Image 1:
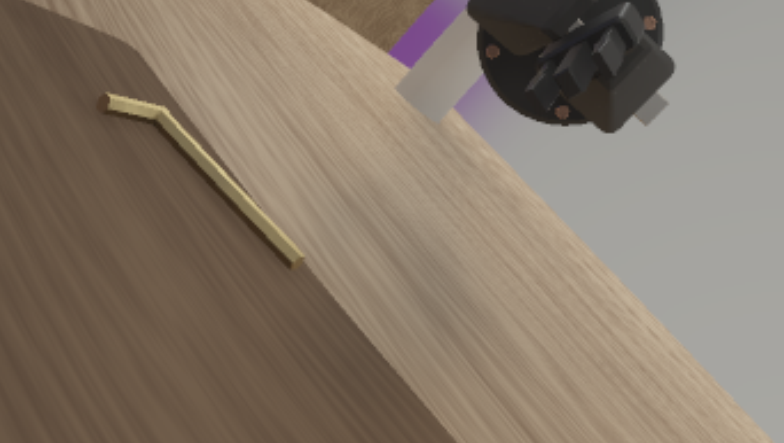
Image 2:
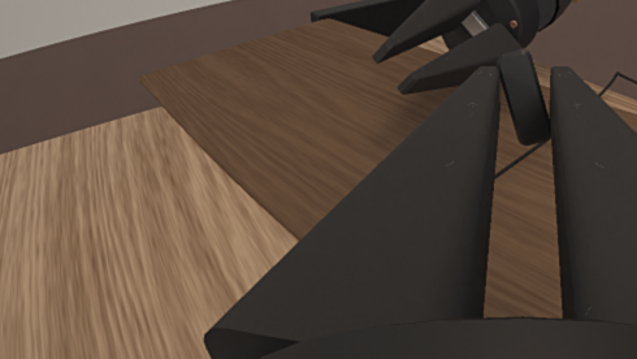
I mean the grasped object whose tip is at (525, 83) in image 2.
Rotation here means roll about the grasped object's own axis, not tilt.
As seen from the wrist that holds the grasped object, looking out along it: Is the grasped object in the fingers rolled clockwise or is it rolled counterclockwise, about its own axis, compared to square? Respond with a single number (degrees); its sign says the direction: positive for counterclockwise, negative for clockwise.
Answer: +16
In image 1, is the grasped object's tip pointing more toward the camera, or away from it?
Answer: toward
